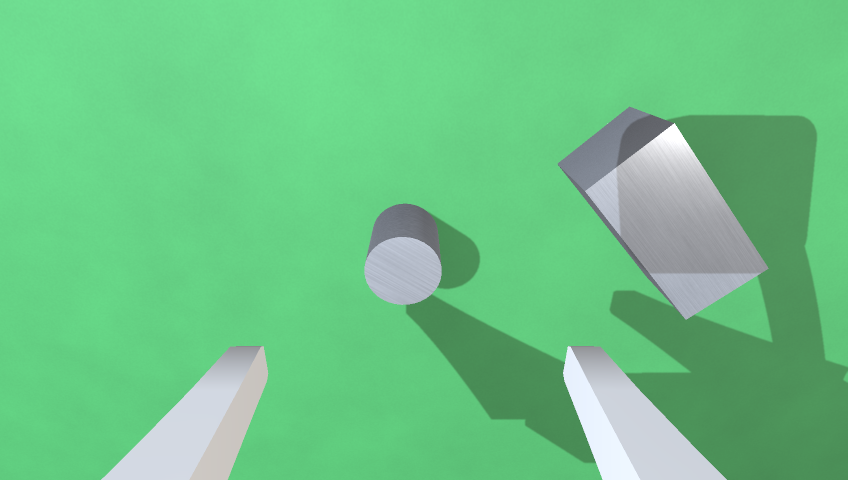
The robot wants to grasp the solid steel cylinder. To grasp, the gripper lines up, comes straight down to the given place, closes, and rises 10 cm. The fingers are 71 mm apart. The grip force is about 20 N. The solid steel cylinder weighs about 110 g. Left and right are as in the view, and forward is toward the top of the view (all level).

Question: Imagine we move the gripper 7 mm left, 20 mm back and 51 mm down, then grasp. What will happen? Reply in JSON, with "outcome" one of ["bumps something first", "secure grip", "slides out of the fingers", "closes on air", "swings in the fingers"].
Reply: {"outcome": "closes on air"}

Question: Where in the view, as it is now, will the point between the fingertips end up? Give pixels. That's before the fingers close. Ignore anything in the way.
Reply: (398, 310)

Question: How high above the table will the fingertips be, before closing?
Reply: 18 mm
